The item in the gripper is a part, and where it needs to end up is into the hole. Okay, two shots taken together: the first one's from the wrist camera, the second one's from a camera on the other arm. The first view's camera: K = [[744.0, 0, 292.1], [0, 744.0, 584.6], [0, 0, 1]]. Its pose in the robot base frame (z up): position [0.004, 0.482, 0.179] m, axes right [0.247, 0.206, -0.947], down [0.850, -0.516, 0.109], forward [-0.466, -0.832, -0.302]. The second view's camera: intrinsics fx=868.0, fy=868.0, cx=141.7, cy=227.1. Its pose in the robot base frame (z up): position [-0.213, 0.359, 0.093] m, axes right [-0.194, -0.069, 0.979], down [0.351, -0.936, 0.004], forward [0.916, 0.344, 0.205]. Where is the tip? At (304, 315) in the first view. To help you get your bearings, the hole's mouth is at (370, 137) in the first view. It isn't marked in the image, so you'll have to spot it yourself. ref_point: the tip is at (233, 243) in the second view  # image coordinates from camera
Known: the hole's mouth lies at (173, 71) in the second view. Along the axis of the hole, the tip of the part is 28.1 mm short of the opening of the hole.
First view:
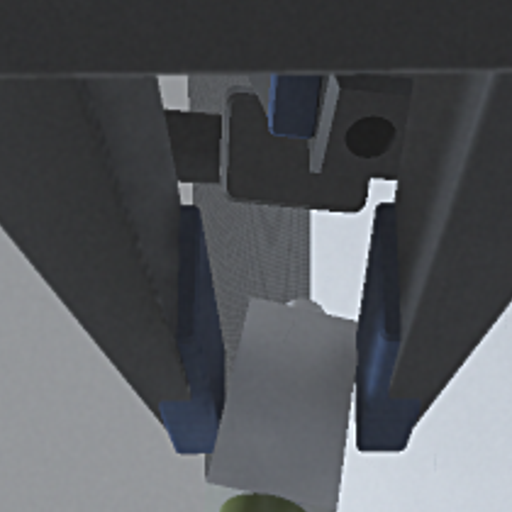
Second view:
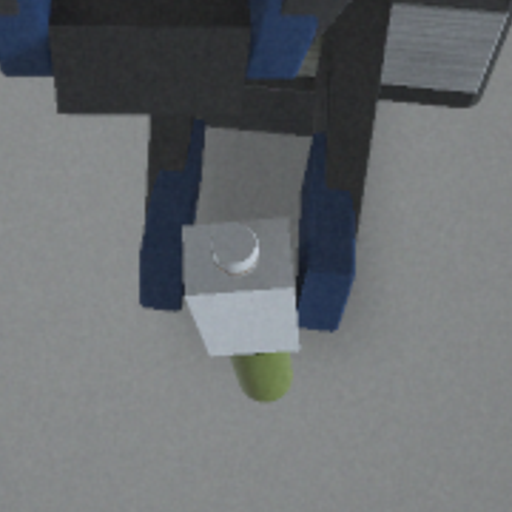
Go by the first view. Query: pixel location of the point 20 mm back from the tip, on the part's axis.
(287, 408)

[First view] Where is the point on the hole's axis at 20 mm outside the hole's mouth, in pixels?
(375, 243)

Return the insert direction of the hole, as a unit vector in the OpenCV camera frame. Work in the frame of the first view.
[-0.01, -0.97, 0.24]

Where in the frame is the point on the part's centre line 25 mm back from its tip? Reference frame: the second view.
(246, 296)

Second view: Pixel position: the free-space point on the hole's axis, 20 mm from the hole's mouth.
(170, 168)

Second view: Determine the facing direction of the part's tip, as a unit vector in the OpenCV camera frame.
[-0.19, -0.41, -0.89]

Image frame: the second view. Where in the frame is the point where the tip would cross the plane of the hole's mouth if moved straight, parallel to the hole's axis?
(250, 115)

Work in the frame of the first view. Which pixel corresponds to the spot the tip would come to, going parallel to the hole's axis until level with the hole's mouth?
(302, 171)

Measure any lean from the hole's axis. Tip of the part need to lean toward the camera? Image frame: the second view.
No

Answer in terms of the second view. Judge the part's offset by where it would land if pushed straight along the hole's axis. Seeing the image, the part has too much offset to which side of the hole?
The right

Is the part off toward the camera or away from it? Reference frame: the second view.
toward

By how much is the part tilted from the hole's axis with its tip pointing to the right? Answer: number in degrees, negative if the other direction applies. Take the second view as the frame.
-9.2
